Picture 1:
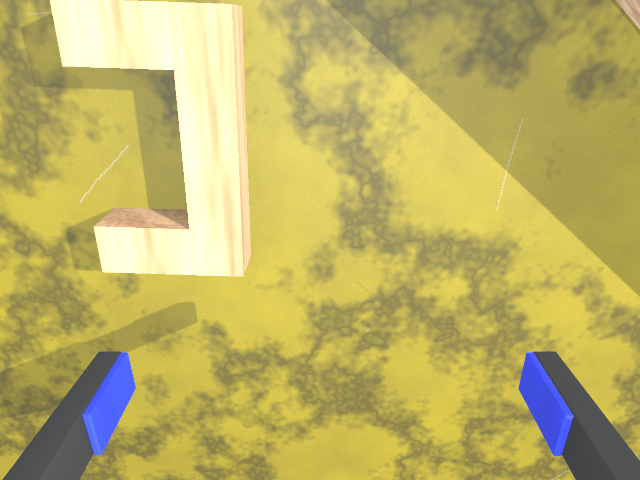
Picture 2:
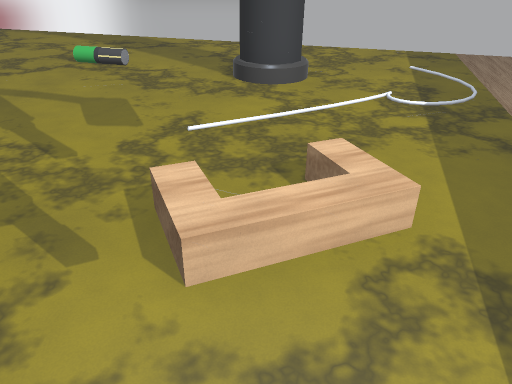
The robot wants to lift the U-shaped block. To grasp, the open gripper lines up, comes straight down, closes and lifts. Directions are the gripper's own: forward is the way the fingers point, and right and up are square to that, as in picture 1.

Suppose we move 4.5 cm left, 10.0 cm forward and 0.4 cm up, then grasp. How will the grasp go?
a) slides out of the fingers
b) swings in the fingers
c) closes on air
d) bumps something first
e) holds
d

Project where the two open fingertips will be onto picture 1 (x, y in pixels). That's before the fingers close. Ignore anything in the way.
(115, 215) and (341, 214)

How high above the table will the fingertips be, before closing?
1.6 cm

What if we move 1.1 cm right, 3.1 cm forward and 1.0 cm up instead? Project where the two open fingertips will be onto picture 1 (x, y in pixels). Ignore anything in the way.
(198, 277) and (525, 277)
